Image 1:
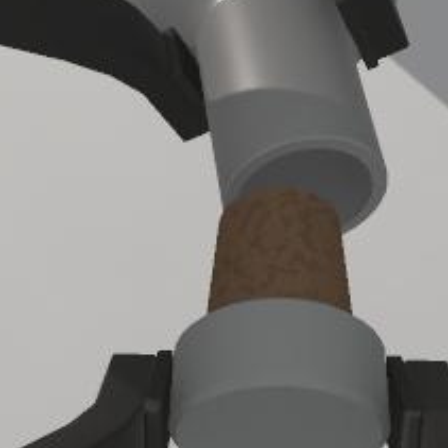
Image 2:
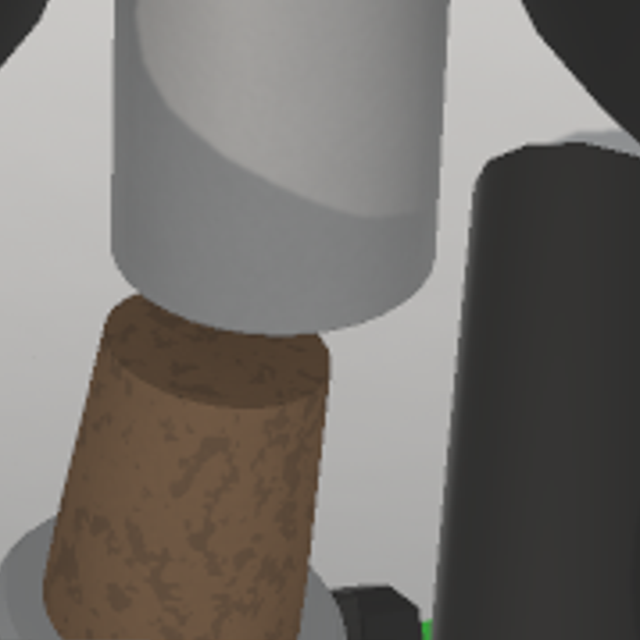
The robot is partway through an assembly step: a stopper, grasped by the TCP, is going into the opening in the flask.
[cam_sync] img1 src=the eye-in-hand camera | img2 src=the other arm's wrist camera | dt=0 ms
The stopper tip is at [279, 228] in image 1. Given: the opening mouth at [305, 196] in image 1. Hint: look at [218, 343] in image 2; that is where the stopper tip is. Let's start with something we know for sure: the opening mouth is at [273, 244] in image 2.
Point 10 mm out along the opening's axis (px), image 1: [317, 246]
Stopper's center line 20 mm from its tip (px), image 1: [279, 338]
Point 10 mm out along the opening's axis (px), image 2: [269, 355]
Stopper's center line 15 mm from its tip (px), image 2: [187, 514]
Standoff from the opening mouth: 7 mm
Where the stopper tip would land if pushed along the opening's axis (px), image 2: [220, 266]
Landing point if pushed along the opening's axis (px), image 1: [272, 194]
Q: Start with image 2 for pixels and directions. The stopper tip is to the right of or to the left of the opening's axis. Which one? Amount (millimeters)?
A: 4 mm left
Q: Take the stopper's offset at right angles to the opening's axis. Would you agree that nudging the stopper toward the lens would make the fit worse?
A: Yes
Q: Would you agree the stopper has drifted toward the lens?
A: Yes
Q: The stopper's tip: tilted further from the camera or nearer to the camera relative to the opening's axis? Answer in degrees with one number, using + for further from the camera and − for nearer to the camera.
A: +5
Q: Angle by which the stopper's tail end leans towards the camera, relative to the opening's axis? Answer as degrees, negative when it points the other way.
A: +5
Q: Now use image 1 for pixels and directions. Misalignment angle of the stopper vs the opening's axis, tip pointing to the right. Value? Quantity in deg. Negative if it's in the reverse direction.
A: +9
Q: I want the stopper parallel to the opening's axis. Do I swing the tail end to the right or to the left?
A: Right
